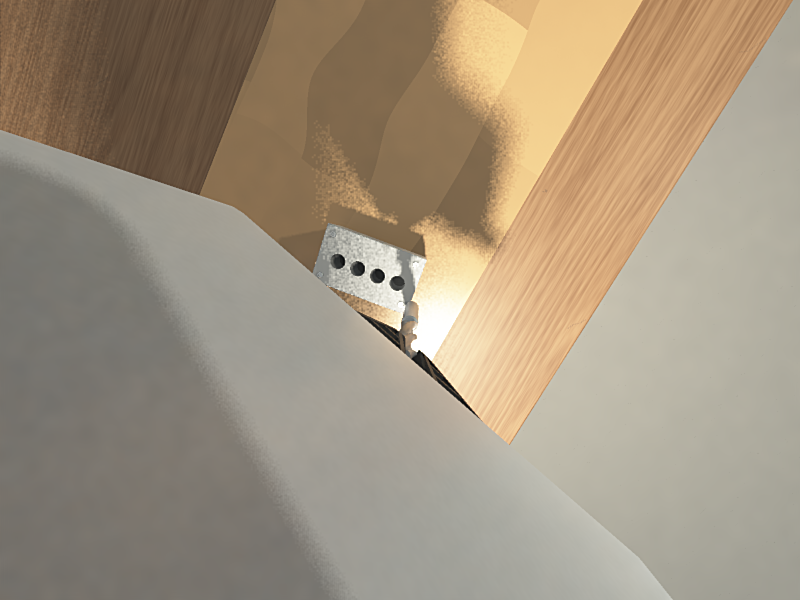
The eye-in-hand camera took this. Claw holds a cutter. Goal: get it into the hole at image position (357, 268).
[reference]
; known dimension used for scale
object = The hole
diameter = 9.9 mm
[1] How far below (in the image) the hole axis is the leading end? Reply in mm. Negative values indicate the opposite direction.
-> +25
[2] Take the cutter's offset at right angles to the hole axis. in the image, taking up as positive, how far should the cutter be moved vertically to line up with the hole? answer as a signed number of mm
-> +25 mm
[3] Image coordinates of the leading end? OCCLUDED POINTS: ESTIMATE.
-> (411, 307)
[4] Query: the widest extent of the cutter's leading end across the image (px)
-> 11 px
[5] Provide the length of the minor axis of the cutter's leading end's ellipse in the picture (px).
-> 11 px
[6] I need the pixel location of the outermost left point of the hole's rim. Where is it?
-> (350, 268)
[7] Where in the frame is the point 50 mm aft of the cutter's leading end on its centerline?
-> (409, 326)
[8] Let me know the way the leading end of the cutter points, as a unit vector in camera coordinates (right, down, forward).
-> [0.07, -0.17, 0.98]
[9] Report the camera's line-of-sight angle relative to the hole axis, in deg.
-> 12°
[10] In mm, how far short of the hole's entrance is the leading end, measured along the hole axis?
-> Hard to tell from nearly end-on: probably 0 to 20 mm. A look from the side would help.
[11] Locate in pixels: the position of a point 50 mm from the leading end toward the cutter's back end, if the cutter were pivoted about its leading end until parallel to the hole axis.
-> (409, 326)
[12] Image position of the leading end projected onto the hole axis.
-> (357, 268)
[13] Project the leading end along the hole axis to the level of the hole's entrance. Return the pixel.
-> (412, 307)
